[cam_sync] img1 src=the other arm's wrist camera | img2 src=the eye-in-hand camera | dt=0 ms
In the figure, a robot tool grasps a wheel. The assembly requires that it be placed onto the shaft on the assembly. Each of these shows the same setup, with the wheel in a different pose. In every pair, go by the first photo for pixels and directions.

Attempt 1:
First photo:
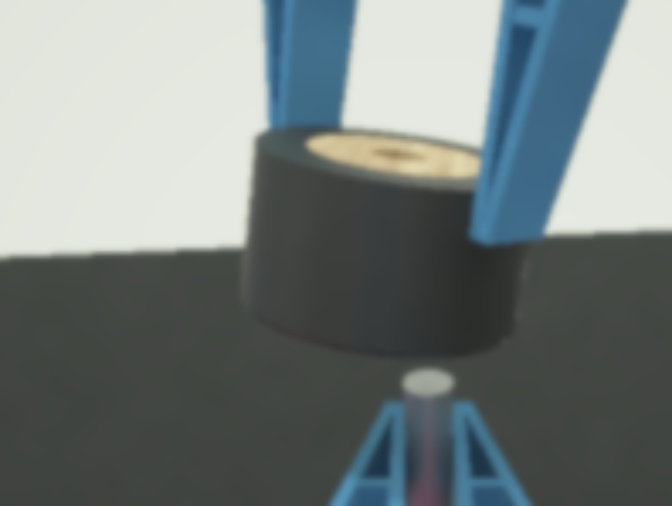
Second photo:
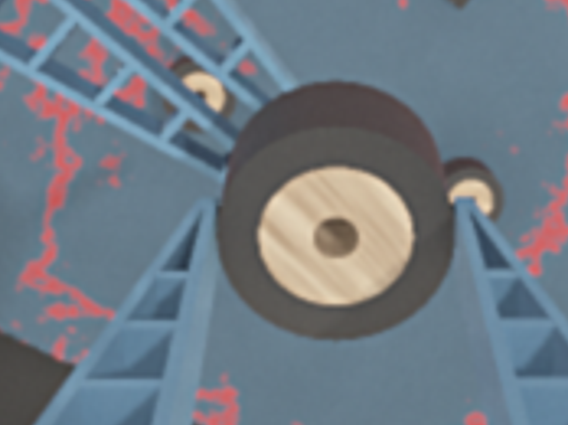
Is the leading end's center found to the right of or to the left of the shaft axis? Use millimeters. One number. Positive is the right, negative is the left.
-6.5
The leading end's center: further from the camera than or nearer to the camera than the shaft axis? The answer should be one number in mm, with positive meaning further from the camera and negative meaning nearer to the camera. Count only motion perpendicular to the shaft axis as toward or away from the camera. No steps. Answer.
-2.0
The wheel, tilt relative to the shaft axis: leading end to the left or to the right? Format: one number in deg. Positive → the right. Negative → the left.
-8.8
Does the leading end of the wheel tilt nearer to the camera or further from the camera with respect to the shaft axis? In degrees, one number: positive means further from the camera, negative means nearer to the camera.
-9.6
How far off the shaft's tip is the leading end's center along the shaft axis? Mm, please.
12.3 mm

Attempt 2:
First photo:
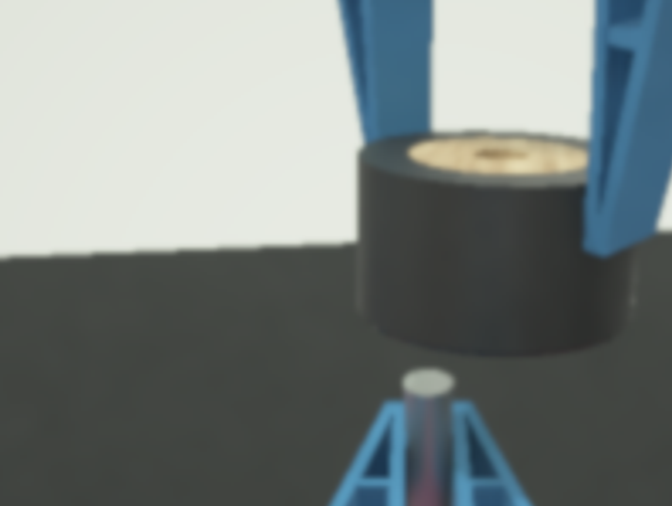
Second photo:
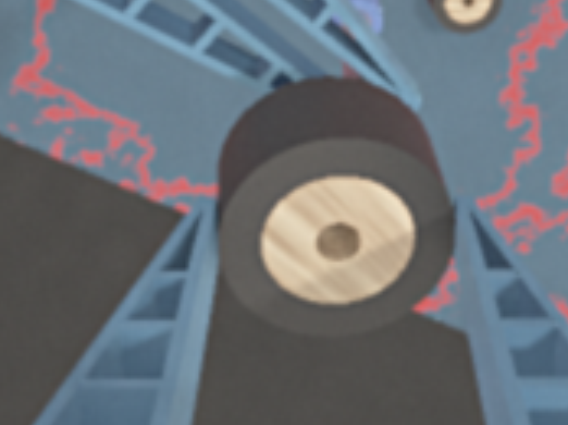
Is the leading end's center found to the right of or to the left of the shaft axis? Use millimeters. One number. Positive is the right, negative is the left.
8.9
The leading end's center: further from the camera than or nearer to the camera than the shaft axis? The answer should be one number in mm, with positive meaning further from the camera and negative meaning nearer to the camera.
-0.7
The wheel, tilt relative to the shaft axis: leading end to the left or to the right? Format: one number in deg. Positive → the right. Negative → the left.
-1.8
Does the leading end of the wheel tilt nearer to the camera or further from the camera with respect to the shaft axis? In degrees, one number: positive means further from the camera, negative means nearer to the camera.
-8.8
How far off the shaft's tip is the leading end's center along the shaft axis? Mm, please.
11.5 mm

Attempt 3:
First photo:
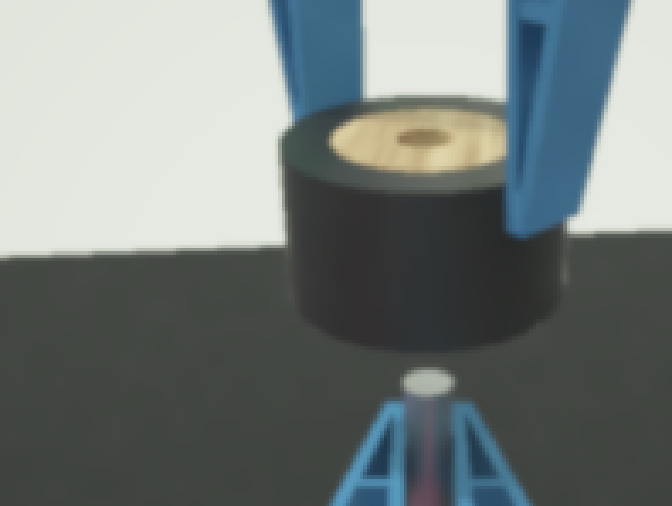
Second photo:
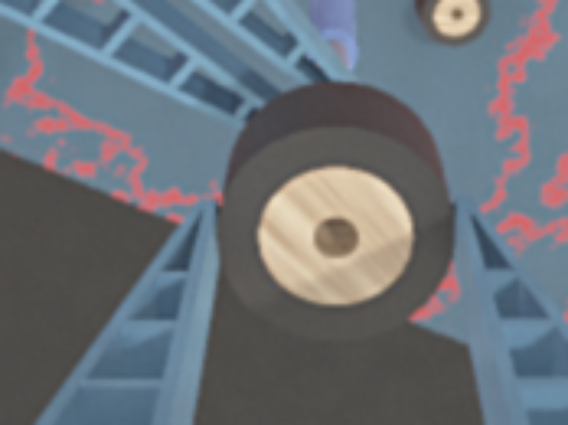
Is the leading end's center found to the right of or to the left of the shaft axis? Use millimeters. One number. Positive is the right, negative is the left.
0.0
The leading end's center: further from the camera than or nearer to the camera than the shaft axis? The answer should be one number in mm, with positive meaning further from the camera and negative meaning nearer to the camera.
0.0
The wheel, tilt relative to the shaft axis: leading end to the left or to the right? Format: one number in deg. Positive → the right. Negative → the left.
0.0
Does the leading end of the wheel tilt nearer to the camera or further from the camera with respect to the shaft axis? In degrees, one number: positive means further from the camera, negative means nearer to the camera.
0.0
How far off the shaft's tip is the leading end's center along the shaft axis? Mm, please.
14.4 mm

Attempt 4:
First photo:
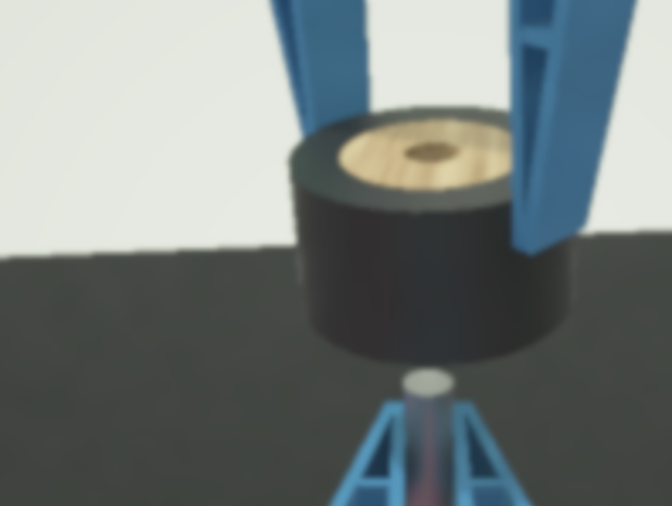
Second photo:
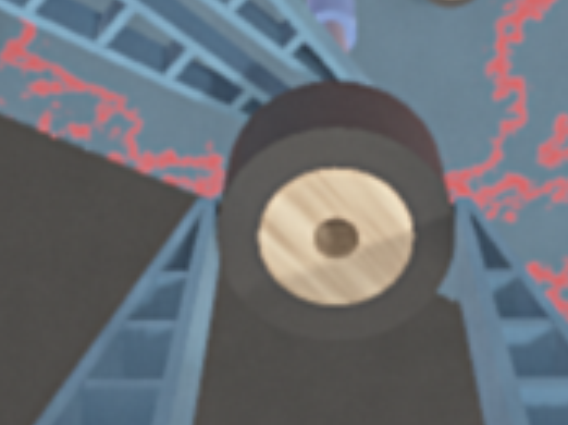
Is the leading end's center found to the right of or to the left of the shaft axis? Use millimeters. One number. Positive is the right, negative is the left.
1.4
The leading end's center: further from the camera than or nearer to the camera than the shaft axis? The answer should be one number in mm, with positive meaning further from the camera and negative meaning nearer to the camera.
1.3
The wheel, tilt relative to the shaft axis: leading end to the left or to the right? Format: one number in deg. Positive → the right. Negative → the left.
1.3
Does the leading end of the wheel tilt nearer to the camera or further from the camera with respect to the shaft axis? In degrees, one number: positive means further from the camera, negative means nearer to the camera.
1.3
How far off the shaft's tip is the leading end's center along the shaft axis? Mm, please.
12.2 mm

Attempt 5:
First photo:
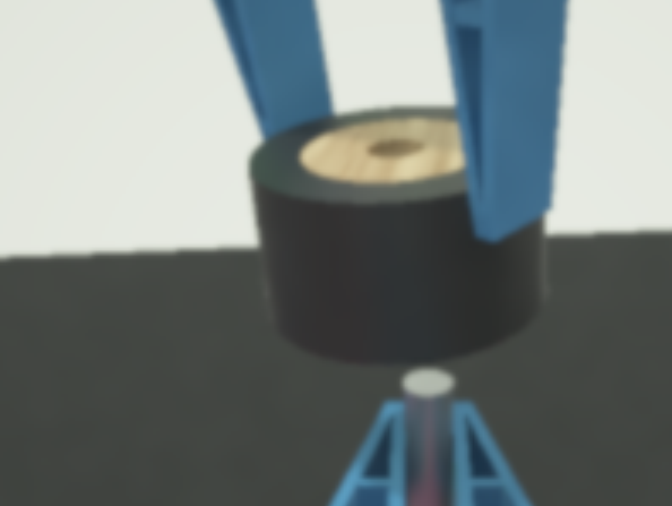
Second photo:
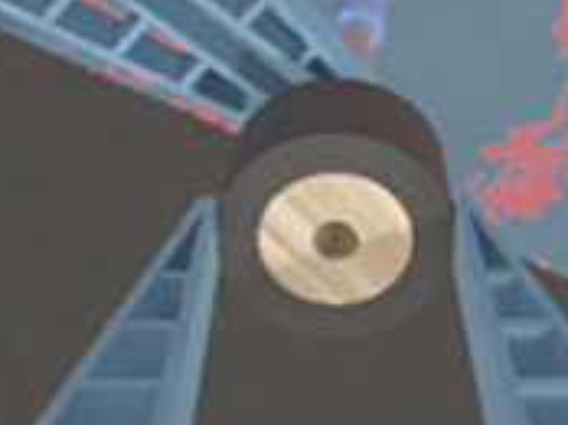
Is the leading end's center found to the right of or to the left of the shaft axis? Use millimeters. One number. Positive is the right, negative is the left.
-2.6
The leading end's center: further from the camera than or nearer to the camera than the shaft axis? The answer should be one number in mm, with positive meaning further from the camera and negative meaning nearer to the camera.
-2.3
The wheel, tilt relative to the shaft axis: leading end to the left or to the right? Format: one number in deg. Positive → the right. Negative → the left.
3.1
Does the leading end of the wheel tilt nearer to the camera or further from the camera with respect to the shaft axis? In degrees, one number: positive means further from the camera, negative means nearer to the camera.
-1.0
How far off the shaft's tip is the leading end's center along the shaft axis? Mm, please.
13.8 mm

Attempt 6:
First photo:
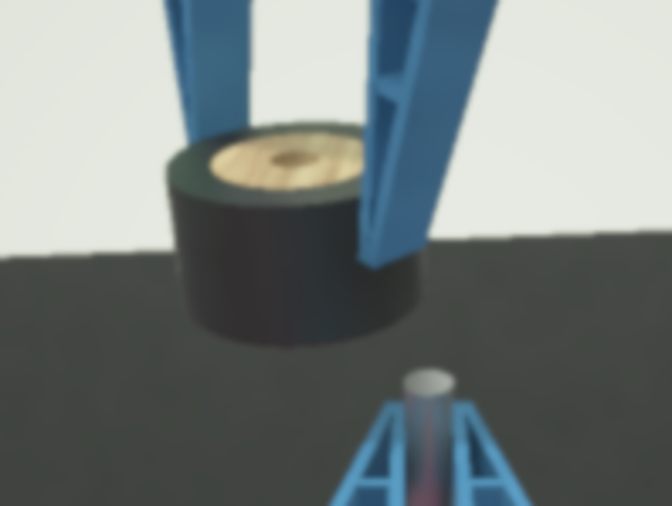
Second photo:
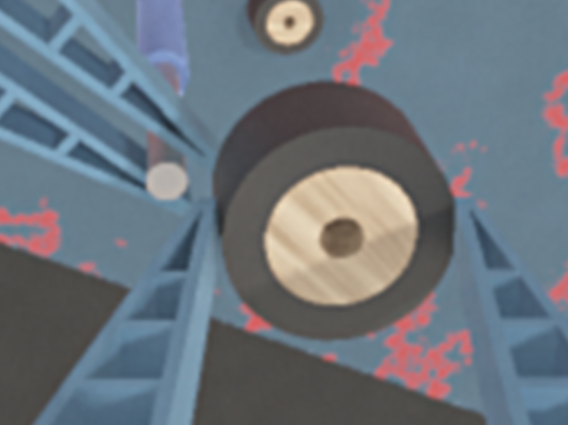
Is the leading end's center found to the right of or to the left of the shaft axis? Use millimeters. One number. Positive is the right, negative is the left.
-17.1
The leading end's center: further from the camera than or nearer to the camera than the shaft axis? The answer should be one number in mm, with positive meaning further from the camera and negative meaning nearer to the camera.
19.2
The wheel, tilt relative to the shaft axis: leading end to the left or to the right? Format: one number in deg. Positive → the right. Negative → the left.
0.7
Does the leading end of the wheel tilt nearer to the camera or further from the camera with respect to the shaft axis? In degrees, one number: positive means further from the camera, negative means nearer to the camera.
-1.1
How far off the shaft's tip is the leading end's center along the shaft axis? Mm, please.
5.2 mm
